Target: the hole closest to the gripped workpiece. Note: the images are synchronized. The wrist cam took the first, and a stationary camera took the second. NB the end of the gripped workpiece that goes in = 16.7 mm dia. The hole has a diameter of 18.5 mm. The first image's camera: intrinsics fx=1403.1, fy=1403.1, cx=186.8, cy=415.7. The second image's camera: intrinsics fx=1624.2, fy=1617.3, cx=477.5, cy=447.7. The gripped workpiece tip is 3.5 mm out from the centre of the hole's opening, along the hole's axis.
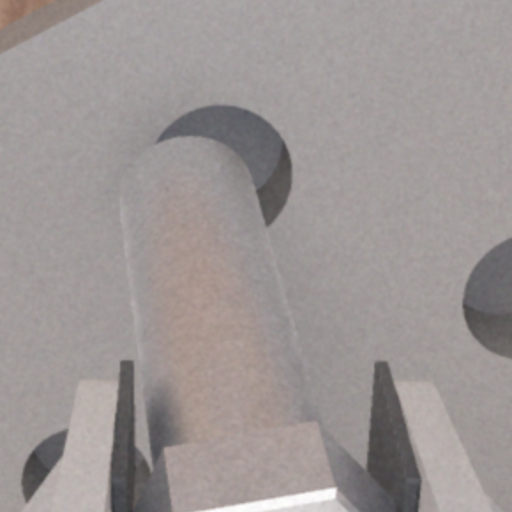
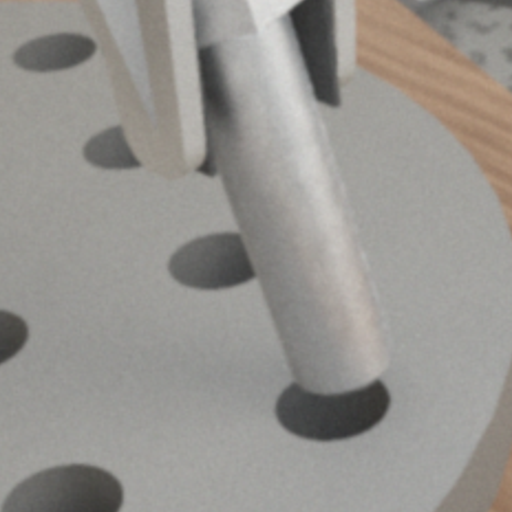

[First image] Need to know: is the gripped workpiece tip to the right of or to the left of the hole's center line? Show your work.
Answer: Leading end at (185, 190), hole at (219, 177)
Gap along the axis ≈ 3.5 mm
Pushed straight in, it lands at (184, 181)
Its miss has a component of 35.4 px to the left
Scale that way ≈ 7.93 px/mm
Offset = 35.4 / 7.93 = 4.5 mm
=> left
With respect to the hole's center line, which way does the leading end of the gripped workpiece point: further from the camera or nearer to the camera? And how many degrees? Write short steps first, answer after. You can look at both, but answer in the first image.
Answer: Leading end at (185, 190)
50 mm back along its center line: (237, 442)
If it were straight, that would be at (197, 368)
The difference has a component of 81.3 px further from the camera
At about 9.36 px/mm, that's 81.3 / 9.36 = 8.7 mm
Its tail end leans asin(8.7 / 50) = 10° that way, so its leading end points nearer to the camera
=> 10 degrees nearer
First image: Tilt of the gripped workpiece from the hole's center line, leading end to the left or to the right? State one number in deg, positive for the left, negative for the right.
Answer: 3
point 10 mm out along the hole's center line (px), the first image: (223, 204)
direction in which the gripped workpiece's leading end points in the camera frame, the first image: [-0.10, -0.61, 0.79]
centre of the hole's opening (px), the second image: (332, 404)
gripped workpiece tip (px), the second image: (347, 371)
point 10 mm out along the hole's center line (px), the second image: (326, 354)
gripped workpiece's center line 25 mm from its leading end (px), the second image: (302, 240)
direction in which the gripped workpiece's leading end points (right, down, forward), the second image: [0.22, 0.77, 0.60]
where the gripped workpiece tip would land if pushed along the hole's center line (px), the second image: (349, 388)
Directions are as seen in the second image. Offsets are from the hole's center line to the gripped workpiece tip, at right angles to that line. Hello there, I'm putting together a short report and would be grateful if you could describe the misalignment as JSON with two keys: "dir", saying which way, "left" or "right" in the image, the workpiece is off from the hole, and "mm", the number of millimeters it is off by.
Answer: {"dir": "right", "mm": 2.9}
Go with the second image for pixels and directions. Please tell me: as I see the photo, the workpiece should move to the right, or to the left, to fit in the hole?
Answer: To the left
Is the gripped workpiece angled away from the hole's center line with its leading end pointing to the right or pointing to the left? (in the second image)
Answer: right
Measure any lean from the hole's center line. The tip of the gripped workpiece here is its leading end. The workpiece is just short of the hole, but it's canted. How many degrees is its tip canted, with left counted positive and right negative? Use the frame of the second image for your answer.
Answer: -10°
